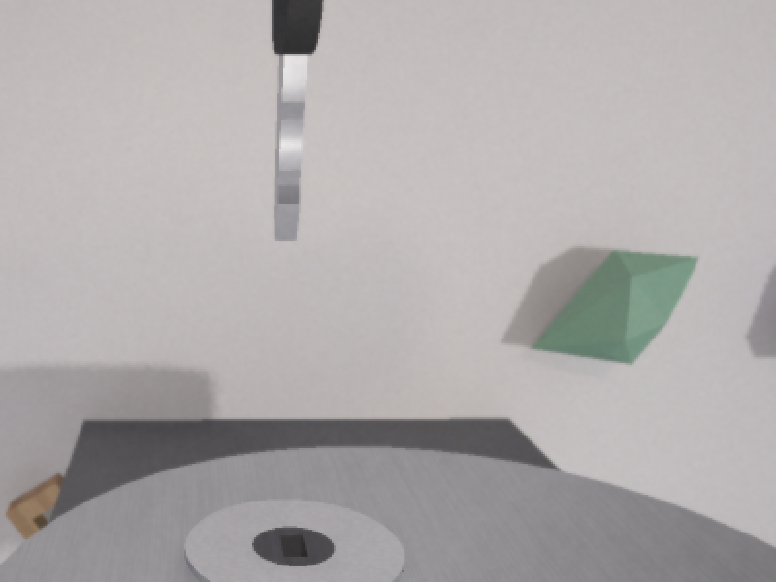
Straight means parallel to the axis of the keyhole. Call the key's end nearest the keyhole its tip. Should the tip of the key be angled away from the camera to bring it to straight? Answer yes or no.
no

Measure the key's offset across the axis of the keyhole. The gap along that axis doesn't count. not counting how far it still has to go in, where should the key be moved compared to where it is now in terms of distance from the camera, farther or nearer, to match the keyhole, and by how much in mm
nearer, 6.8 mm

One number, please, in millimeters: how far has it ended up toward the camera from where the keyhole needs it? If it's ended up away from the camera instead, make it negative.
-6.8 mm

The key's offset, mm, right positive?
-3.3 mm

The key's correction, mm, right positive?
3.3 mm
